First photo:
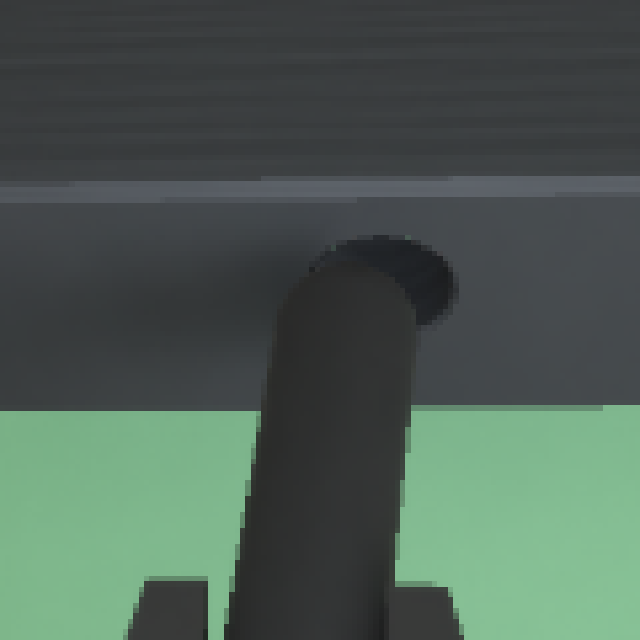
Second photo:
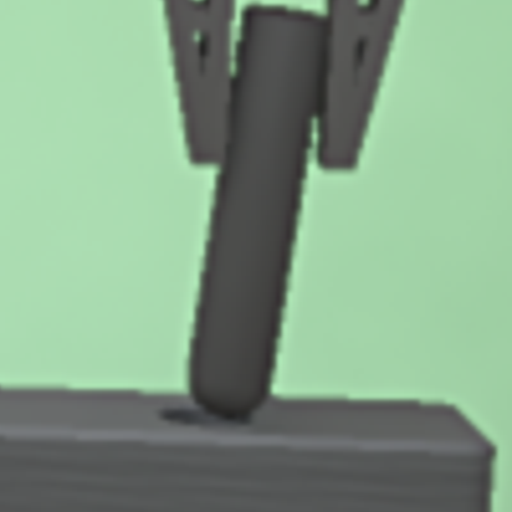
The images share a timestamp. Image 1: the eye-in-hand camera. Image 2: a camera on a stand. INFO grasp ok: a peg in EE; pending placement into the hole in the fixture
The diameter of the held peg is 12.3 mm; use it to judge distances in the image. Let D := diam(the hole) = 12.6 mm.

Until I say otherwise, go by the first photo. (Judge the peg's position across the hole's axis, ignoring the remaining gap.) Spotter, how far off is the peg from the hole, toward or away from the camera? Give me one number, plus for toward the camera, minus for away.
+1.0 mm
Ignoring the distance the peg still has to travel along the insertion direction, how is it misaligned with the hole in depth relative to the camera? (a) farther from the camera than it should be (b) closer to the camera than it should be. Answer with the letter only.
b
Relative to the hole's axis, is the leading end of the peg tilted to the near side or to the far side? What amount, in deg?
2° to the far side
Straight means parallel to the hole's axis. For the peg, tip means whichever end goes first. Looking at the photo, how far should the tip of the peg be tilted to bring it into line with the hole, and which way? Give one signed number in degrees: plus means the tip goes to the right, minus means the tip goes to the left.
-5°
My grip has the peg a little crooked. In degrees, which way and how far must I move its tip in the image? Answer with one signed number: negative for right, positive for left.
5°
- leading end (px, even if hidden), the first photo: (352, 285)
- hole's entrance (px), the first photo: (380, 292)
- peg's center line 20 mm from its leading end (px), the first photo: (329, 458)
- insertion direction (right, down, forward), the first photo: [0.02, -0.82, 0.57]
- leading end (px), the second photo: (223, 416)
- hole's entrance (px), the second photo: (204, 416)
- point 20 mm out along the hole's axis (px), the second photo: (214, 276)
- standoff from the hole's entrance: 0.3 mm
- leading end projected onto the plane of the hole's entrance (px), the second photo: (222, 418)
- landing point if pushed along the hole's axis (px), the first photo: (352, 283)
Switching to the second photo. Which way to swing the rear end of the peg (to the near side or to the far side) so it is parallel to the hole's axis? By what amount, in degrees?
1° to the far side
